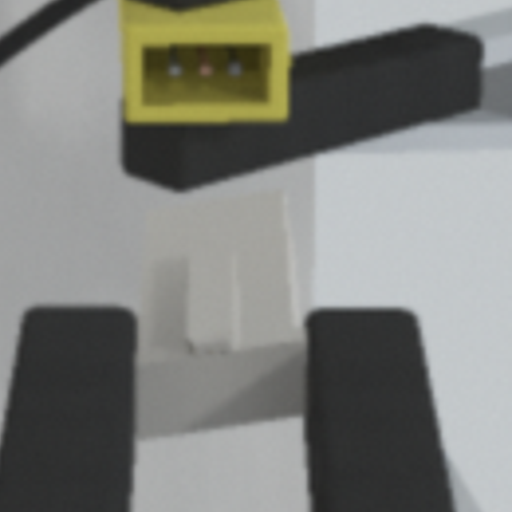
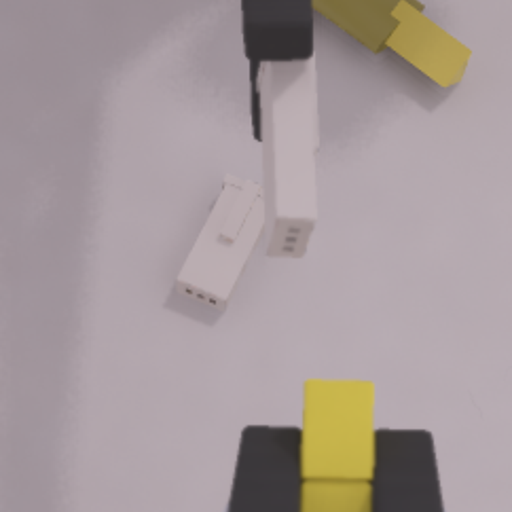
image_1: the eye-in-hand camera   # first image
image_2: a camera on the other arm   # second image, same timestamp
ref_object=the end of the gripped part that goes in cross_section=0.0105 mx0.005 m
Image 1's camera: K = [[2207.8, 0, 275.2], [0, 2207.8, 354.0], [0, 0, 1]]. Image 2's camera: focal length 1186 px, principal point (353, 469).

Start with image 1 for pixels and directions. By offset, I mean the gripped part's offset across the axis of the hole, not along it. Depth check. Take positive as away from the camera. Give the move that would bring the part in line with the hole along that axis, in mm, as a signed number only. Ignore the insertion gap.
-6

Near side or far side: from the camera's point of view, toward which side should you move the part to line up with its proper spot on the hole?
Near side

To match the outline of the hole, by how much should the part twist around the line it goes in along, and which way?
Clockwise, 10.1°.

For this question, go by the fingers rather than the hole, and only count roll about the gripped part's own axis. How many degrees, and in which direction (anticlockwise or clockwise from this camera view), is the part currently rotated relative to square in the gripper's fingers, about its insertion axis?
10.1°, anticlockwise

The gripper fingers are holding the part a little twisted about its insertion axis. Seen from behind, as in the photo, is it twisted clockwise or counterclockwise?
Counterclockwise

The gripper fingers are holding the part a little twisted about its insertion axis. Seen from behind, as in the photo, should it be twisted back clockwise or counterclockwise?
Clockwise

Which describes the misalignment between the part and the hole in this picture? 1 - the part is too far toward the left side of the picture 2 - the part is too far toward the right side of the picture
1

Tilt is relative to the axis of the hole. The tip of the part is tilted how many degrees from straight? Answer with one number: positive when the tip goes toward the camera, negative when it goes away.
+3.4°

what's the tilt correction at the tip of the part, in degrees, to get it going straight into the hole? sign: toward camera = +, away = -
-3.4°

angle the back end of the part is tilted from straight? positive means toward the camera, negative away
-3.4°

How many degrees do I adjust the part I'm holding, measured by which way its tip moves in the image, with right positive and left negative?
-3.8°
